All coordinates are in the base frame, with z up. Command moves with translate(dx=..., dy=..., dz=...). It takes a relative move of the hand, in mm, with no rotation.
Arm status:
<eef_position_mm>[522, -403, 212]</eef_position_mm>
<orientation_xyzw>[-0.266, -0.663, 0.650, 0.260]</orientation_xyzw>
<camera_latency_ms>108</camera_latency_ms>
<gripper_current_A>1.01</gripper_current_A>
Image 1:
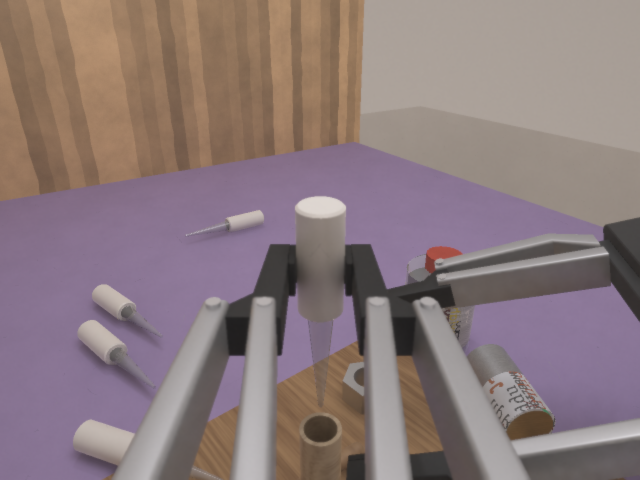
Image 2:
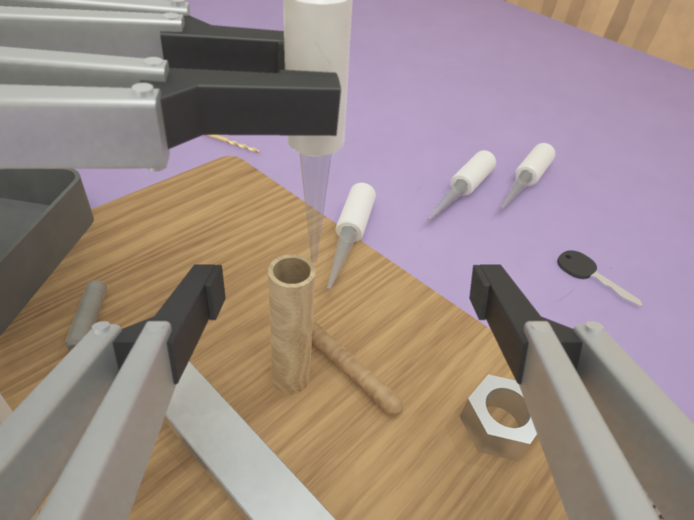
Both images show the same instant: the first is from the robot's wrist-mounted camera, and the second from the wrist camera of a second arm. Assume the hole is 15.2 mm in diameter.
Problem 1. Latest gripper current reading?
1.01 A
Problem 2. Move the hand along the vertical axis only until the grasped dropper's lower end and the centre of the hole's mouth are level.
translate(dx=0, dy=0, dz=-5)
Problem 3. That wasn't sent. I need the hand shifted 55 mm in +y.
translate(dx=0, dy=55, dz=0)
